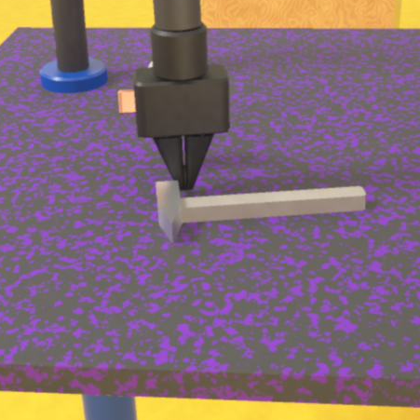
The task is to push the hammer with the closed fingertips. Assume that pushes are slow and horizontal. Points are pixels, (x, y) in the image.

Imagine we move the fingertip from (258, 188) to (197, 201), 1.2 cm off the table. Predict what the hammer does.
It slides, and turns clockwise by about 15° (seen from above).
